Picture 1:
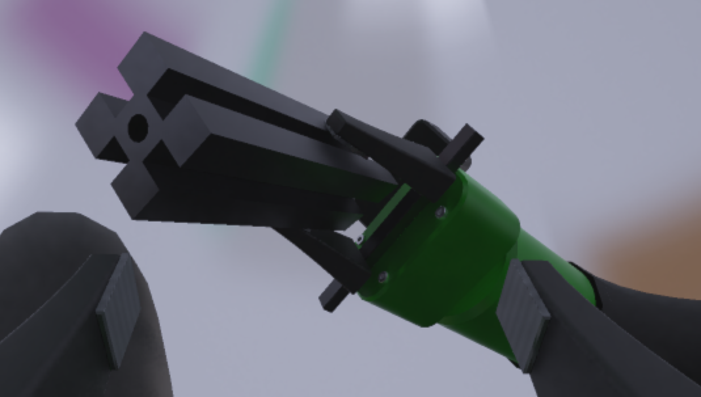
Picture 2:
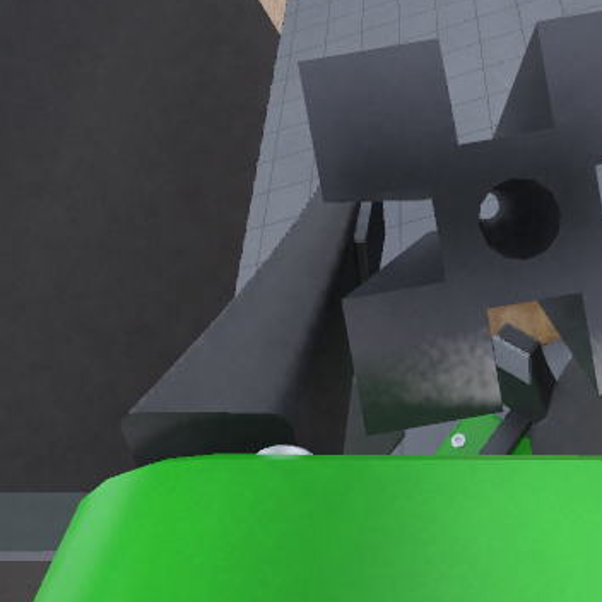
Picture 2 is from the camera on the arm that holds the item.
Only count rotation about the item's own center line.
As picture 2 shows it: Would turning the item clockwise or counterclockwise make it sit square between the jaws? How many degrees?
11° clockwise

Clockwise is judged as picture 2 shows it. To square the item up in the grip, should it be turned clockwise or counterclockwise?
Clockwise

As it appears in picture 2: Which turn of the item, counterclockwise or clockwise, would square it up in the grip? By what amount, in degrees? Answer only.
11° clockwise

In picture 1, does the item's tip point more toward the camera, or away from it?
Toward
